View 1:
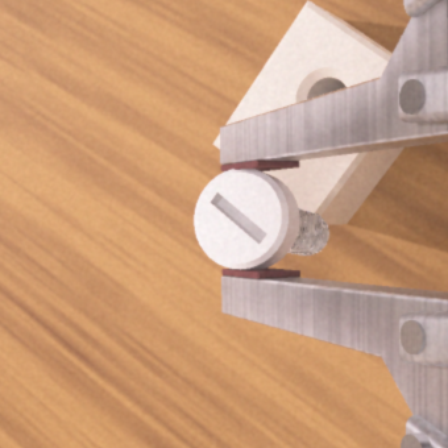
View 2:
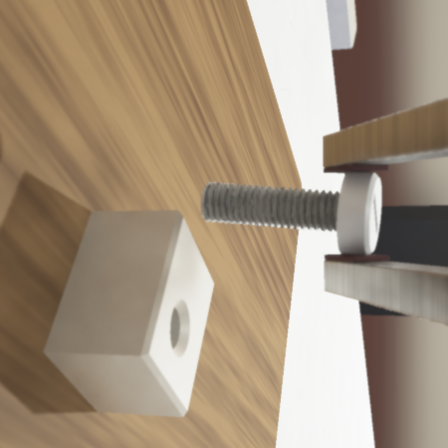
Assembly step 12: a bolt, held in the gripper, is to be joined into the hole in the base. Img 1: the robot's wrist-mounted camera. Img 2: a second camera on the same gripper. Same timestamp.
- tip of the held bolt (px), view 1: x=308, y=234
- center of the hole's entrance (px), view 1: x=324, y=98
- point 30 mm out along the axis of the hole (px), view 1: x=273, y=82
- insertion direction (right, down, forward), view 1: [0.53, -0.03, 0.85]
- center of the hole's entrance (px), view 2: x=180, y=328
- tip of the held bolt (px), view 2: x=207, y=201
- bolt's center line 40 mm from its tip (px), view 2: x=370, y=214
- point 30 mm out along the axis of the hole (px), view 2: x=300, y=331
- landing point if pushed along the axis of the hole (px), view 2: x=180, y=202
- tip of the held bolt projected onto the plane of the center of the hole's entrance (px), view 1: x=319, y=233
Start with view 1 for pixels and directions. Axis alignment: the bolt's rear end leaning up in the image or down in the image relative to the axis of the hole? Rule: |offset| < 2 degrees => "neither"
up
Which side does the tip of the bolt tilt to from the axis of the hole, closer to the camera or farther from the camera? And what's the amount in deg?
farther, 1 degree
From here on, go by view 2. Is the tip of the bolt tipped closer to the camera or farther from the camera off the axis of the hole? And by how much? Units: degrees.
farther, 2 degrees
